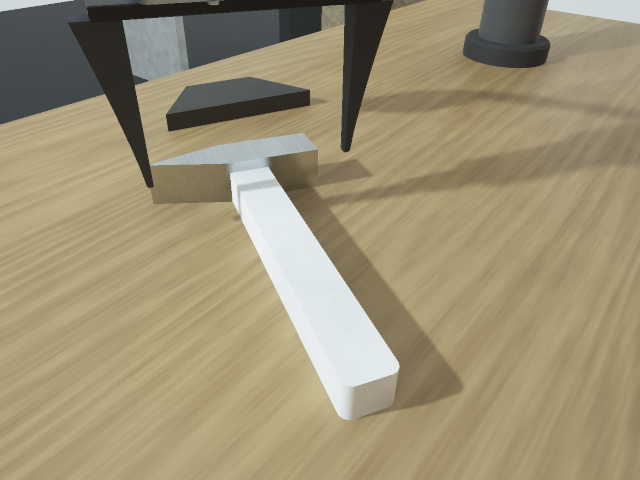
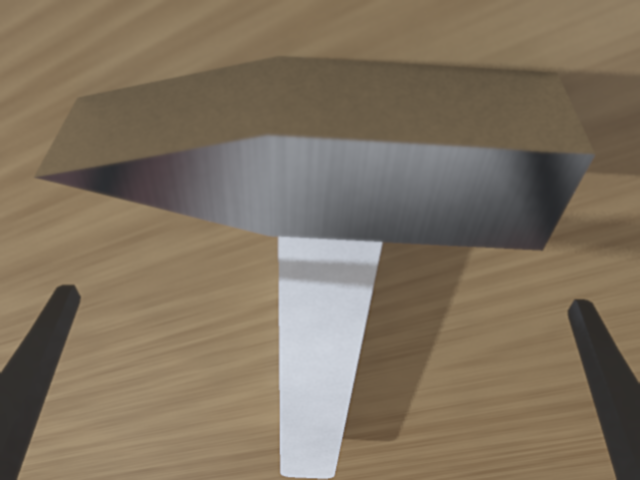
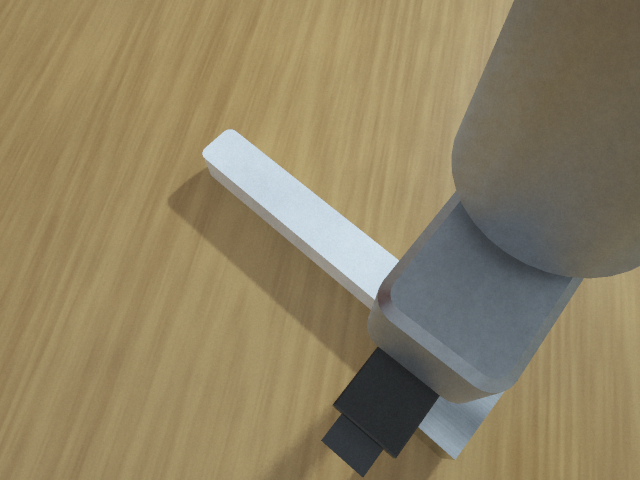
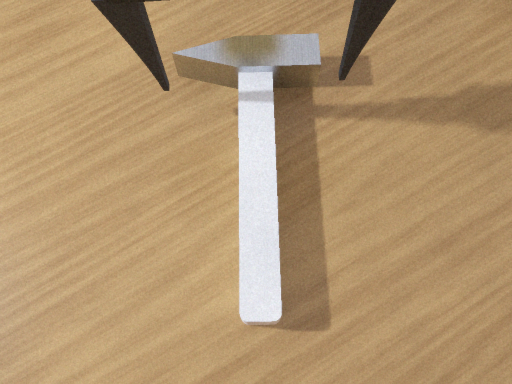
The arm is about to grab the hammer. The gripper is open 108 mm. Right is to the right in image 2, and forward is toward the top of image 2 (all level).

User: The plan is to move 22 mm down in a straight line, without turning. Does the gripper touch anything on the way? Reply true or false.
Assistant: false
